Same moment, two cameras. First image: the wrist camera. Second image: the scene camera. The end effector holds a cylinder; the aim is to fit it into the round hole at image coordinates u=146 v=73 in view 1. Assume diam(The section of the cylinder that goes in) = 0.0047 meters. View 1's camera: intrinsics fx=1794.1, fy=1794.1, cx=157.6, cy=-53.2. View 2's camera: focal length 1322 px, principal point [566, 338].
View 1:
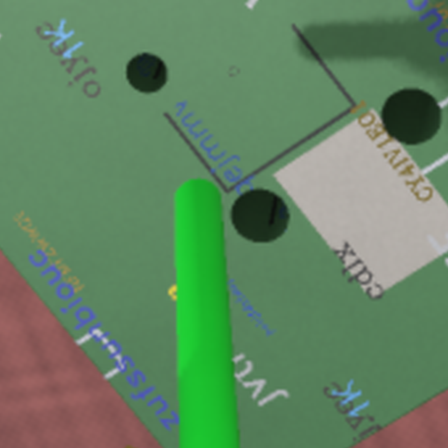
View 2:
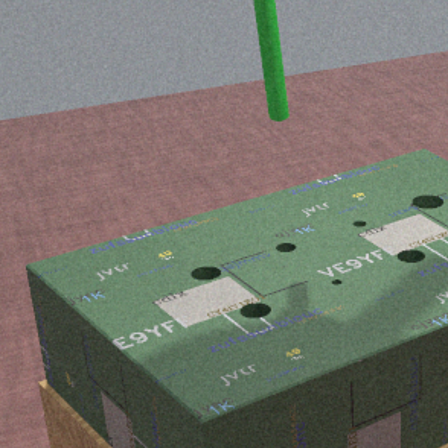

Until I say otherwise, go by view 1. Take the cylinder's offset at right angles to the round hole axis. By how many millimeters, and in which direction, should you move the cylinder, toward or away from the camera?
5.2 mm away from the camera

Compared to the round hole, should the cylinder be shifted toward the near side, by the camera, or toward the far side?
Toward the far side, 5.2 mm.

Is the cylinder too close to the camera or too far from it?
Too close

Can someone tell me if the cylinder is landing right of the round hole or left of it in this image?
It's landing right of it.

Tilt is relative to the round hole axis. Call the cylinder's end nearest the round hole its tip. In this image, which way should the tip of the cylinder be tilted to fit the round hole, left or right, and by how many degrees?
Right, 8 degrees
